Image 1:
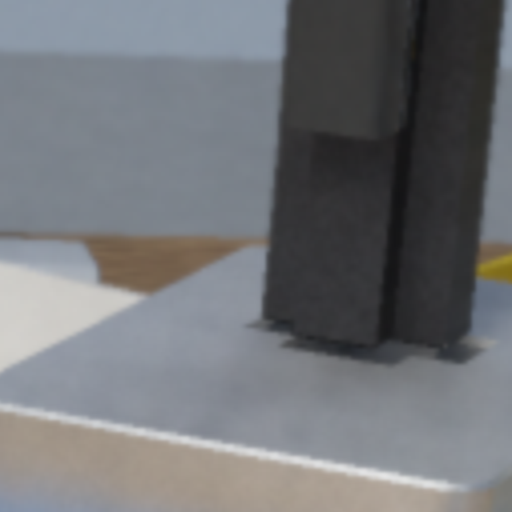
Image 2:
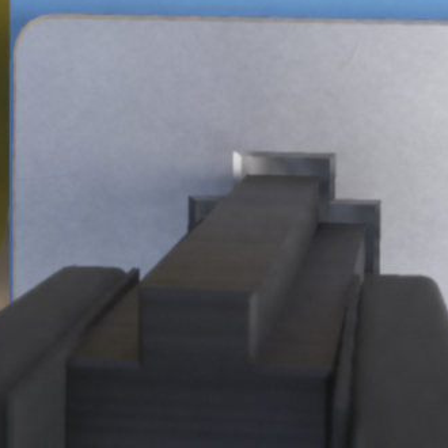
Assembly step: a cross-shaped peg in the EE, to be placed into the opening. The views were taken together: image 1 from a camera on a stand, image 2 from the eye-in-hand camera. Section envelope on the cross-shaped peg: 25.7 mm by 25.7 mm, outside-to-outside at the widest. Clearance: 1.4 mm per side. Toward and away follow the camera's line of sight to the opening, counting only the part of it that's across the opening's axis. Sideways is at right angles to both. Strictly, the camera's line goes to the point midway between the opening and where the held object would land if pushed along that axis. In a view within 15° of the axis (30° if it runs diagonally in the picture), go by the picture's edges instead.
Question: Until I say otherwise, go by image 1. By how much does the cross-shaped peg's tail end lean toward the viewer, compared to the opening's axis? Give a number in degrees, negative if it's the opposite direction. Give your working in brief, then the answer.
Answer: If it were straight, the cross-shaped peg would be seen about 77° from end-on
It's seen about 78° from end-on
Its tail end leans 78 - 77 = 1° away from the viewer, so its tip points toward the viewer
=> -1

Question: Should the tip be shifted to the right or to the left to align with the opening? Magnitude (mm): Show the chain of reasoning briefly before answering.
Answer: Tip at [365, 328], opening at [372, 334]
Gap along the axis ≈ 0.6 mm
Pushed straight in, it lands at [365, 332]
Its miss has a component of 7.4 px to the left
Scale that way ≈ 7.54 px/mm
Offset = 7.4 / 7.54 = 1.0 mm
=> 1.0 mm right

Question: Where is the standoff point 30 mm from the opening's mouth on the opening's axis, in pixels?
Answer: [394, 113]

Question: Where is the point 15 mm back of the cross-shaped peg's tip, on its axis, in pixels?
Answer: [376, 218]

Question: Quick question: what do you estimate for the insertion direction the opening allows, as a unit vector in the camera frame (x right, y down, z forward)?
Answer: [-0.09, 0.95, 0.29]

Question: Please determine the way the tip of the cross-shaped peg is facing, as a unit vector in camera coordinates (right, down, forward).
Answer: [-0.09, 0.96, 0.26]

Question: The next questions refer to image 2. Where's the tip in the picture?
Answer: [282, 255]

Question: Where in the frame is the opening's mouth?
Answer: [283, 248]

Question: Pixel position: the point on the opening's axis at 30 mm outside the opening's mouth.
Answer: [256, 311]

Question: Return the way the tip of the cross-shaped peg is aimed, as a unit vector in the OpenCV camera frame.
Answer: [0.07, -0.05, 1.00]

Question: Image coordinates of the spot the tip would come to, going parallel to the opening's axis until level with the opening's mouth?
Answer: [283, 254]
